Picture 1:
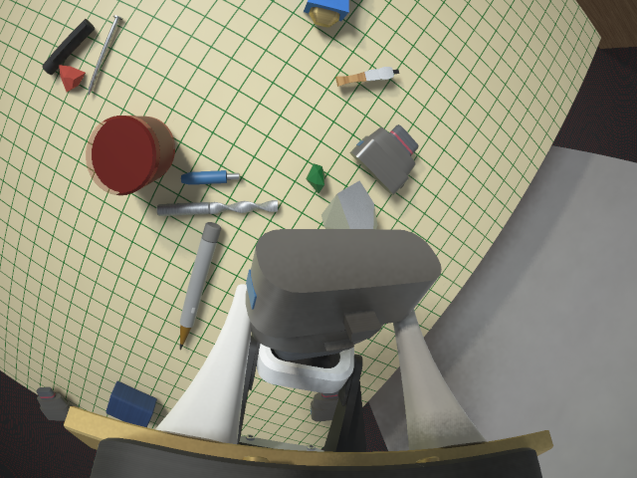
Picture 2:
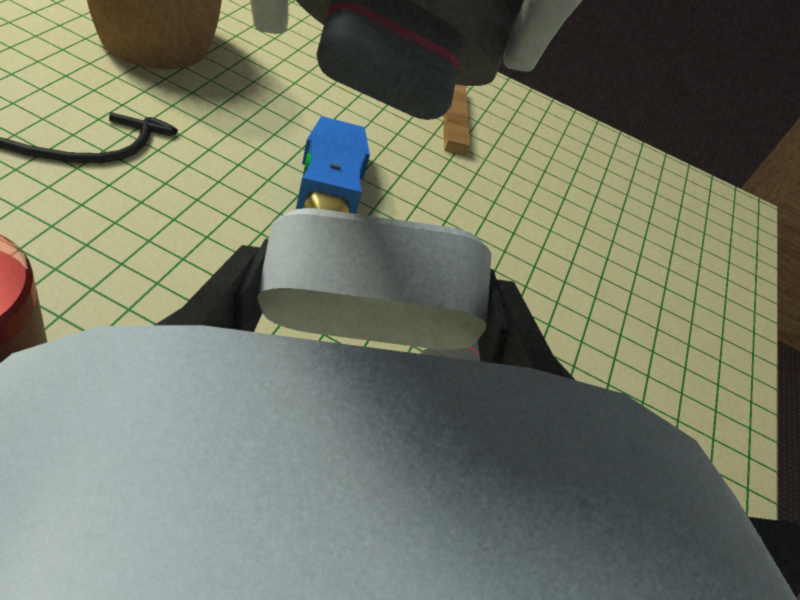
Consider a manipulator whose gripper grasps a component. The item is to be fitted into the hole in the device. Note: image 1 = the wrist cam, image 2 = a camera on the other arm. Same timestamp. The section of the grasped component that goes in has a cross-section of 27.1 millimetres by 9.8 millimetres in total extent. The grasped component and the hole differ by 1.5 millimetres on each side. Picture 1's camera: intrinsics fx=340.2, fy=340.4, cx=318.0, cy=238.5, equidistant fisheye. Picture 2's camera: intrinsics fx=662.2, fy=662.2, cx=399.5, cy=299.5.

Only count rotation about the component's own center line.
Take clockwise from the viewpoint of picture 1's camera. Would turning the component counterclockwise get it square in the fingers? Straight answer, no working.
No

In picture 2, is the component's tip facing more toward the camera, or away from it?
Toward

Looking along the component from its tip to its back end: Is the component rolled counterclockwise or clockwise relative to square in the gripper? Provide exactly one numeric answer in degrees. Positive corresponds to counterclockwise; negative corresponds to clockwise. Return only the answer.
-18
